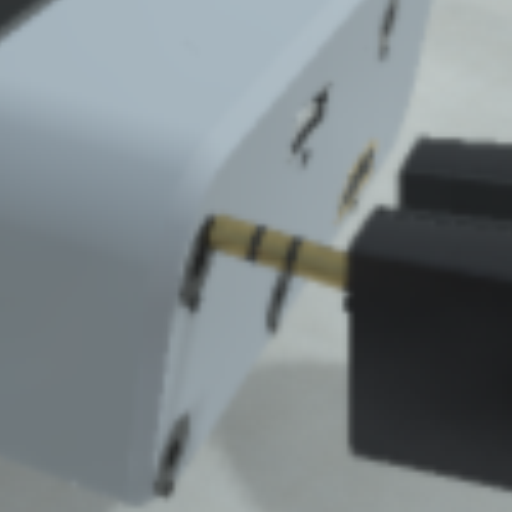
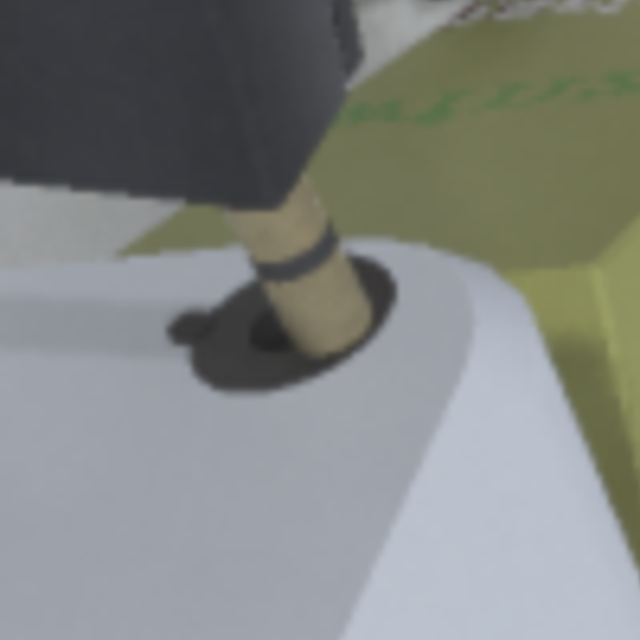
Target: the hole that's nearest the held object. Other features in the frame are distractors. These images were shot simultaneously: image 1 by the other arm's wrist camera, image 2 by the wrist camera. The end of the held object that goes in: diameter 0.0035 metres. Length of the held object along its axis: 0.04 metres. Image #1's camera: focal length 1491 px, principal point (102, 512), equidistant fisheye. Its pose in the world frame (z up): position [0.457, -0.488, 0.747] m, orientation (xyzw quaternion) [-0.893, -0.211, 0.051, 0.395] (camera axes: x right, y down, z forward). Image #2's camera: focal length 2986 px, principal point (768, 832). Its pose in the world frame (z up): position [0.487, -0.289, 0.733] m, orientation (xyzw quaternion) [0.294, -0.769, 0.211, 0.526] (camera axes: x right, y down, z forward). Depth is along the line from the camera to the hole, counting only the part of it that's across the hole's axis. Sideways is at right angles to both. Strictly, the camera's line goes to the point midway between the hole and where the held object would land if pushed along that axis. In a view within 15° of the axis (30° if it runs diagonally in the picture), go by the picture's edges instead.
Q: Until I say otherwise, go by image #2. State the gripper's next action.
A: Move the held object 1.4 mm left and 2.7 mm away from the camera. Then push it straight in.
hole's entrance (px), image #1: (199, 260)
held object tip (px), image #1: (210, 230)
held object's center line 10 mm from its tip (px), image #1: (313, 261)
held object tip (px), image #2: (336, 336)
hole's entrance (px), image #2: (292, 322)
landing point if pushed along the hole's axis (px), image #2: (338, 340)
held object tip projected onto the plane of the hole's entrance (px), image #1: (208, 229)
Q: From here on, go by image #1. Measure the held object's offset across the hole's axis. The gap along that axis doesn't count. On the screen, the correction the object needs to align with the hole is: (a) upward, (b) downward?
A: (b) downward
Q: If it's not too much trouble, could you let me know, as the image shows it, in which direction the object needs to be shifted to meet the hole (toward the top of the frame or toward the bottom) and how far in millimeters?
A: Toward the bottom of the frame, 3.0 mm
